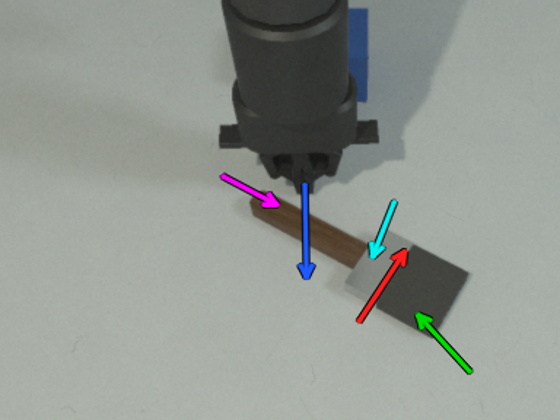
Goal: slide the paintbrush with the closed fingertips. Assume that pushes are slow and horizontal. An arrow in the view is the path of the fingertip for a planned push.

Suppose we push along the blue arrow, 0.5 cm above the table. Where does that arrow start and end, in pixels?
From (304, 184) to (306, 277)

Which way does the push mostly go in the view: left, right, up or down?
down

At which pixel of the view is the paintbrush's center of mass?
(369, 261)

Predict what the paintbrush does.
It slides, and turns counterclockwise by about 40° (seen from above).
